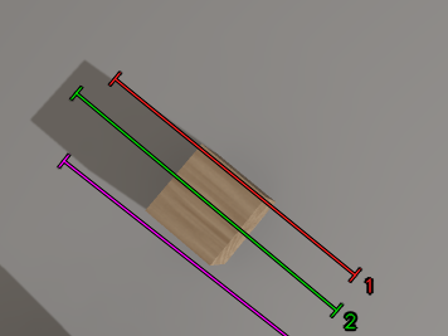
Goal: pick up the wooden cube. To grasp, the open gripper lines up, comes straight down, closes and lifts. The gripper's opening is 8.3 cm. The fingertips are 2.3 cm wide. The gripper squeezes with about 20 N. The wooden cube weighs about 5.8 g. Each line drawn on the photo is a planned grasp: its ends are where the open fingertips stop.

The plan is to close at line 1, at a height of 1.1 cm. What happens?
It's held firmly, and lifts cleanly.
